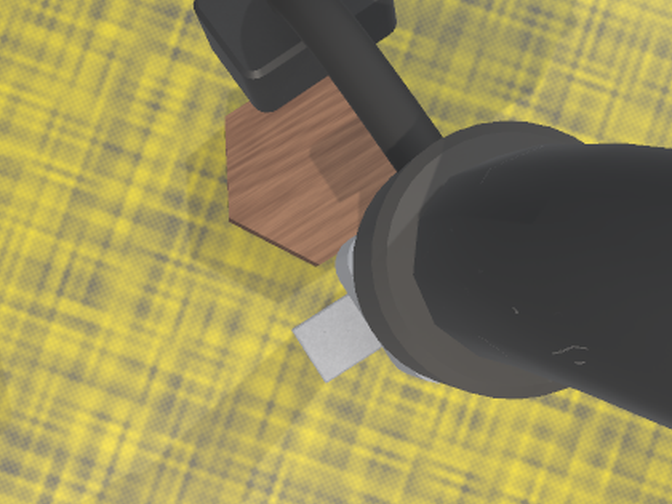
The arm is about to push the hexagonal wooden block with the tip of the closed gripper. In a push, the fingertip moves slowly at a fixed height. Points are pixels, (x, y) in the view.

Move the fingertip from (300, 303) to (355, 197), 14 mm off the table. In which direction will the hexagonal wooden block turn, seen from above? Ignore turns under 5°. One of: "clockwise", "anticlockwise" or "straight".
anticlockwise
